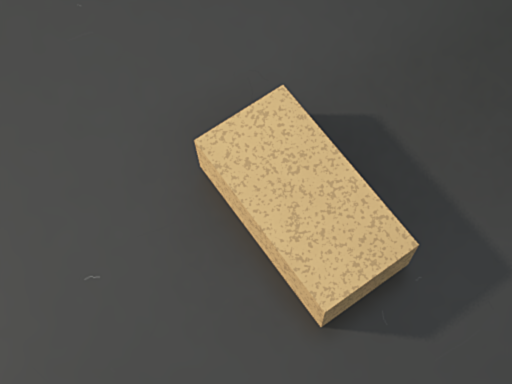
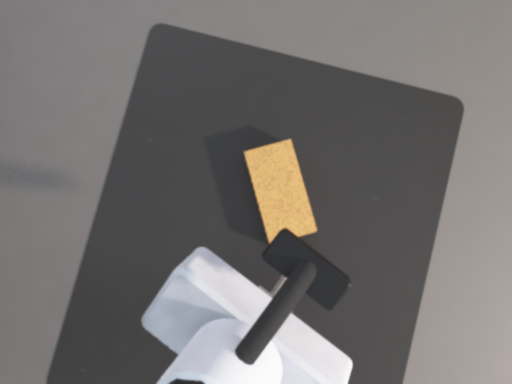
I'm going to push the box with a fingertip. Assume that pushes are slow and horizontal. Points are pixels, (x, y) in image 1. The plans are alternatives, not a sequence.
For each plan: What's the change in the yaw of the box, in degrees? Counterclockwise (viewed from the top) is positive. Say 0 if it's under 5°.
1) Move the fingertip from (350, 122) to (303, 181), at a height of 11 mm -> 11
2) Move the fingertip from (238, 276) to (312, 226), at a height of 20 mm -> 23
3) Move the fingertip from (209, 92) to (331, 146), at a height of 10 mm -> -28
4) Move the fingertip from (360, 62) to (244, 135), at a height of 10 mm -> 22
